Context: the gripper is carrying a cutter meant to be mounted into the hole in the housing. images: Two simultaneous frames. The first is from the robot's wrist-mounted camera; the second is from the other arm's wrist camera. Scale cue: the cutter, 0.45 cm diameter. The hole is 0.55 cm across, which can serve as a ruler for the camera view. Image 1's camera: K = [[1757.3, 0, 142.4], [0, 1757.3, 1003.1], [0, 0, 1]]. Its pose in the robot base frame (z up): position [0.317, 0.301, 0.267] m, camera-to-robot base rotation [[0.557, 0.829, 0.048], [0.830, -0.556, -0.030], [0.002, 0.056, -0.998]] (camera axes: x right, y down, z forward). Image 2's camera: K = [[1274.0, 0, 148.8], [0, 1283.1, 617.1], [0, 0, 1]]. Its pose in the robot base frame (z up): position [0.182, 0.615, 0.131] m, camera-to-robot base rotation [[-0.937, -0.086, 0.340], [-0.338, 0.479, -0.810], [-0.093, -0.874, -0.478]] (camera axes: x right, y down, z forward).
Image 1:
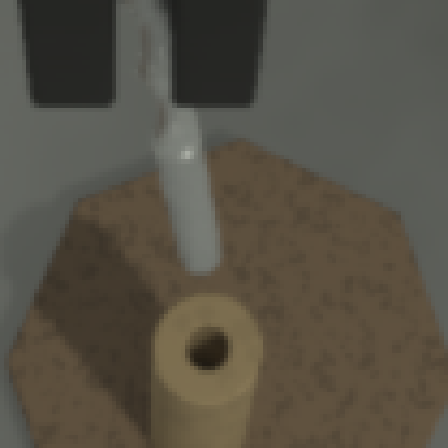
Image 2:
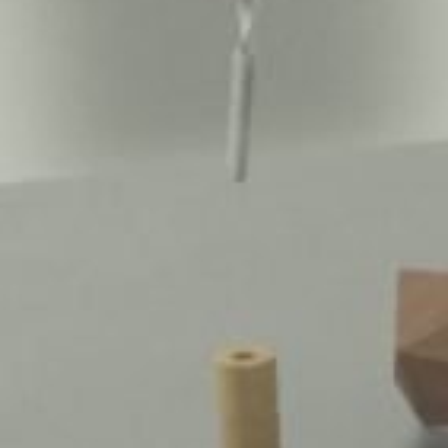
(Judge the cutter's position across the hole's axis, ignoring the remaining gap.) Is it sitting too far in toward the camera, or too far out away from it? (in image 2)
Too far out away from it
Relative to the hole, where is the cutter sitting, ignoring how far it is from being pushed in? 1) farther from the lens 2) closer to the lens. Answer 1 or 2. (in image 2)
1
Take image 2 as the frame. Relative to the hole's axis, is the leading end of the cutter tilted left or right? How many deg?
Left, 8°
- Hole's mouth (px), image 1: [207, 347]
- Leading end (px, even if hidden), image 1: [201, 254]
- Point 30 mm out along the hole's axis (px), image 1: [218, 259]
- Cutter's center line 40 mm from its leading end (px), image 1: [156, 48]
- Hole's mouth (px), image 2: [245, 355]
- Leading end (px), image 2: [236, 180]
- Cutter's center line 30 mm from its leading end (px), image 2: [247, 25]
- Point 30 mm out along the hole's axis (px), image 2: [237, 218]
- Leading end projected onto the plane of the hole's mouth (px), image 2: [246, 351]
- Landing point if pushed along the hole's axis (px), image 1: [190, 364]
